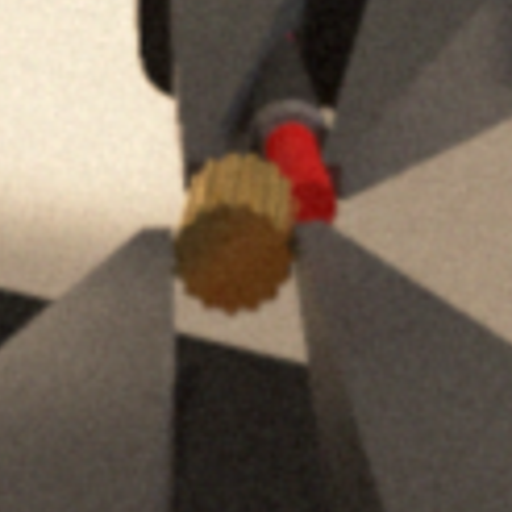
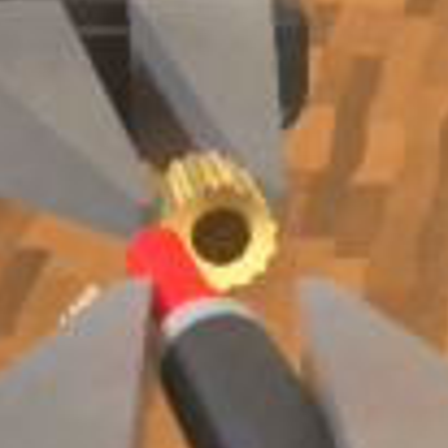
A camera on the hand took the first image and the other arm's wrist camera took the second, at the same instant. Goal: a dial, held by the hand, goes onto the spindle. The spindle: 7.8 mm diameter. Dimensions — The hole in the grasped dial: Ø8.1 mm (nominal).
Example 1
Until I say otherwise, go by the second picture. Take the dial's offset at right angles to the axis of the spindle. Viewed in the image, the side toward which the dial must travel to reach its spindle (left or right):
Left

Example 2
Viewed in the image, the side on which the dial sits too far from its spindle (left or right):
Right

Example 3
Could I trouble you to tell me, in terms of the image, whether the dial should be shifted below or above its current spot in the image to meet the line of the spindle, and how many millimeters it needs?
Below, 1.3 mm

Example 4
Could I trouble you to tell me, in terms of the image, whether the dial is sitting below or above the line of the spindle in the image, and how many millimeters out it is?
Above, 1.3 mm

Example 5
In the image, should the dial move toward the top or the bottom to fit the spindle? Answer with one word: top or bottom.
bottom

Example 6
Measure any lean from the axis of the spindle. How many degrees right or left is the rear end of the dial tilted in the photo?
6° right.

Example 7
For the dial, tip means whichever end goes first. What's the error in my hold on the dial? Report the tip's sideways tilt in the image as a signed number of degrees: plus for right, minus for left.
-6°
